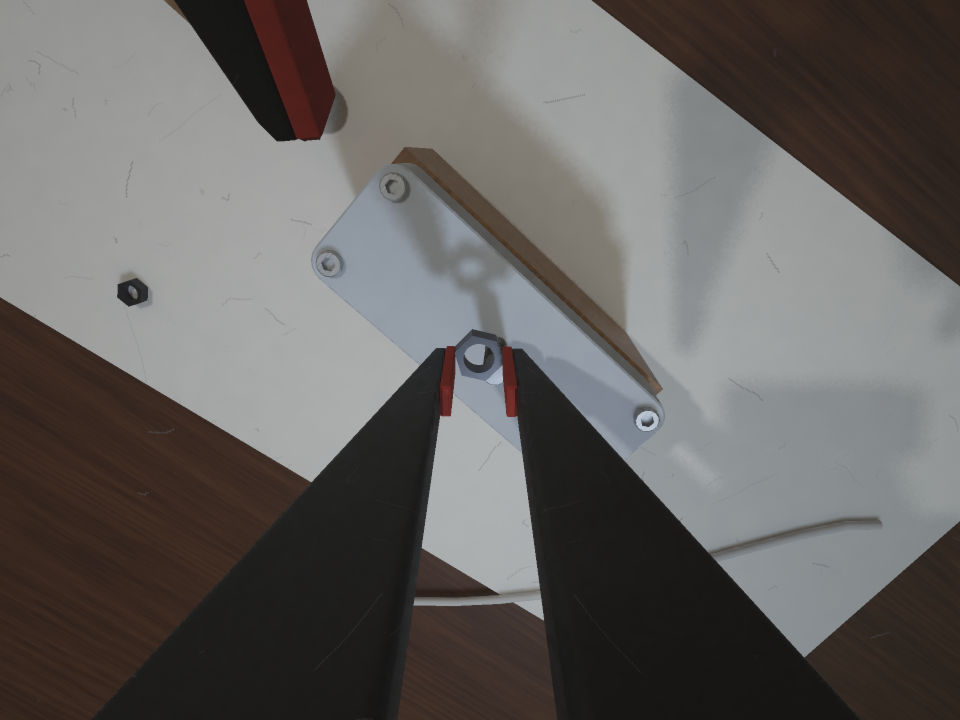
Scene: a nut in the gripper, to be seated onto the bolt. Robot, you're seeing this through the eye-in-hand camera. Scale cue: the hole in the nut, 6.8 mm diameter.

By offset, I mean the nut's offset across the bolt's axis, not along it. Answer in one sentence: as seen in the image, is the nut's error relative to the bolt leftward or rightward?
Its error is leftward.

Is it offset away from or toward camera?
Toward

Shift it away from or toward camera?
Away

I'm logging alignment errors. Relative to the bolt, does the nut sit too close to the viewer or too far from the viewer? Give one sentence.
It sits too close to the viewer.
